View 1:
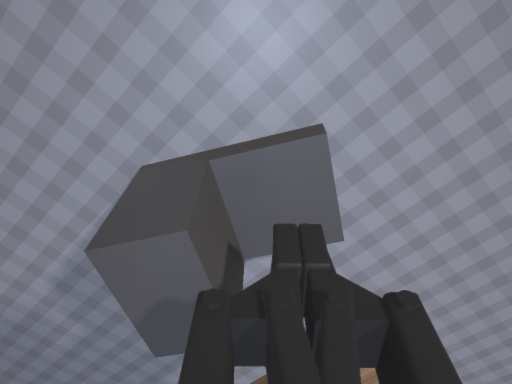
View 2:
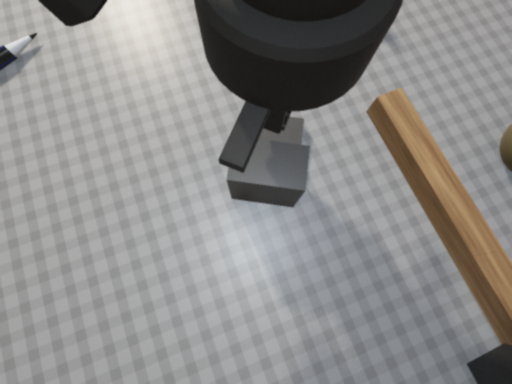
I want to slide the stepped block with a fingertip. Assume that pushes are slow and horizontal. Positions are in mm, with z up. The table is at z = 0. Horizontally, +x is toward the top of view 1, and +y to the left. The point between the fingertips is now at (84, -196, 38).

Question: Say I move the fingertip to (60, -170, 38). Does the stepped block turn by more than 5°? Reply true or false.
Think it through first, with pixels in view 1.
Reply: The push goes from (295, 249) to (219, 302).
In view 1, it goes mostly left.
The center of mass is at (207, 235). Projected to the push's height, it's at (200, 268).
The push's line passes below the center of mass.
Pushing left, below the center of mass, turns it clockwise.
Answer: true
